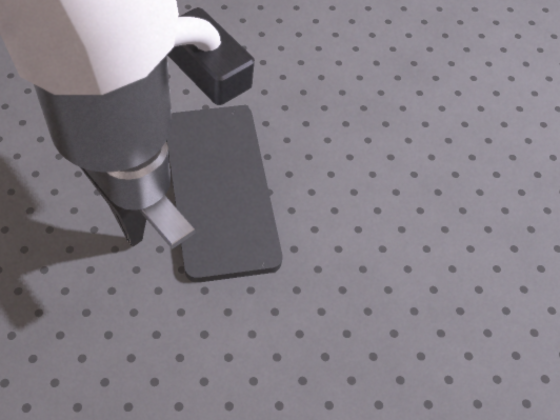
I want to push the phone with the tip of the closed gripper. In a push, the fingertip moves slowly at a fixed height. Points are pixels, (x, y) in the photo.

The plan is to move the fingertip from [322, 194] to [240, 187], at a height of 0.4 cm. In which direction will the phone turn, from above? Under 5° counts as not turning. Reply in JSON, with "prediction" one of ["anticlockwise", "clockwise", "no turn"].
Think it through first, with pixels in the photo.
In the photo, it goes mostly left.
The center of mass is at [220, 188].
The push's line passes through the center of mass.
Pushing left, through the center of mass, slides it with almost no turn.
Answer: {"prediction": "no turn"}
